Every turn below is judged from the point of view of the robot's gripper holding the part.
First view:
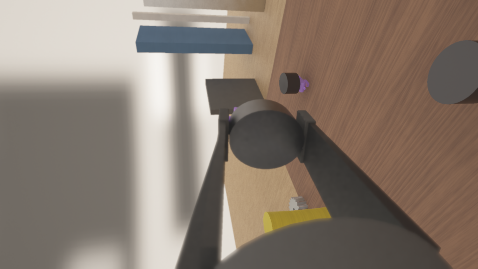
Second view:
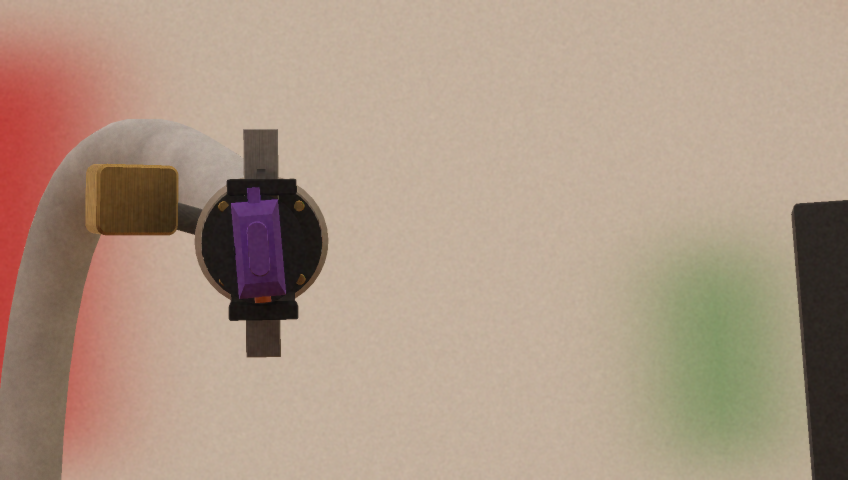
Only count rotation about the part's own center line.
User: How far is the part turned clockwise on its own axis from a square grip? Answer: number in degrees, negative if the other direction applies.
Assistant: 4
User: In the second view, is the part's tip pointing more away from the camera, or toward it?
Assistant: toward
